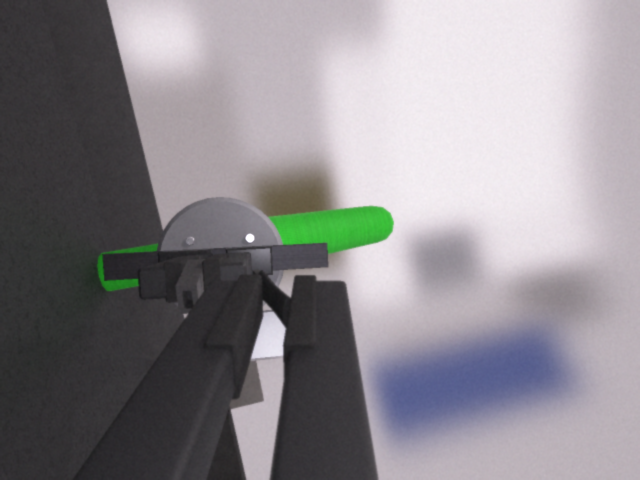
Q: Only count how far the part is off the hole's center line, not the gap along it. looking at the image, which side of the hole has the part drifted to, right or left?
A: right

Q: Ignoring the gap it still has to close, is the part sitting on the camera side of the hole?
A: Yes

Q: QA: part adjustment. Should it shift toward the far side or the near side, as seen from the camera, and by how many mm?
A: Far side, 11.1 mm

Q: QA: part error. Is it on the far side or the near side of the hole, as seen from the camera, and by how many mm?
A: Near side, 11.1 mm

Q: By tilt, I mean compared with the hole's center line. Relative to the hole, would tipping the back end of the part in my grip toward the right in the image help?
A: No

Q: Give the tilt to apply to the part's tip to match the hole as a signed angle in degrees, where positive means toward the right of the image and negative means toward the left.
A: +16°

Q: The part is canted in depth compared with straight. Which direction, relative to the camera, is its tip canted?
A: Away from the camera

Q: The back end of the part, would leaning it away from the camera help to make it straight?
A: Yes
